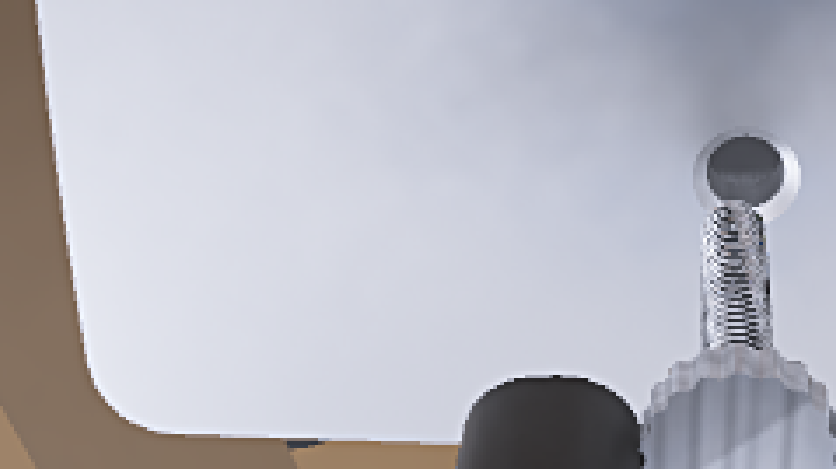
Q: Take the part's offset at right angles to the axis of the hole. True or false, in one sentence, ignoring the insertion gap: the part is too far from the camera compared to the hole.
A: True, it is too far from the camera.
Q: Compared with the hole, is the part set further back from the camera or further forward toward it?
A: Further back
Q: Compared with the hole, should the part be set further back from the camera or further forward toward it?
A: Further forward
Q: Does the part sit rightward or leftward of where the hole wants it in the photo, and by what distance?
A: Leftward, 1 mm
